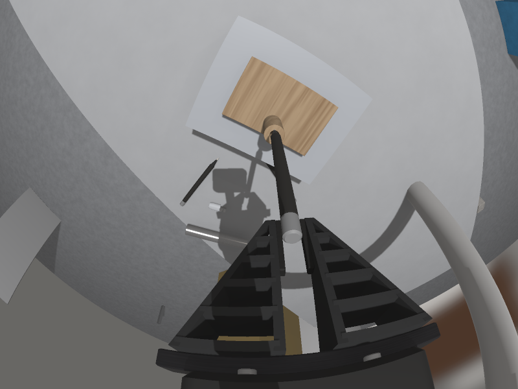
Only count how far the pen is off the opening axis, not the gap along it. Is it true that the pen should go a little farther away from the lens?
Yes

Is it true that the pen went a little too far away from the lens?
No

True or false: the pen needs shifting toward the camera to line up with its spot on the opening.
False

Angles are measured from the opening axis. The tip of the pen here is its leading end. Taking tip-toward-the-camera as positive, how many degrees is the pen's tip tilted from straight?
2 degrees

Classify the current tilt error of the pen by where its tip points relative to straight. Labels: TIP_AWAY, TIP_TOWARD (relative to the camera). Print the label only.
TIP_TOWARD

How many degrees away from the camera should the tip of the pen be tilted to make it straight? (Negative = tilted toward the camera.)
2°
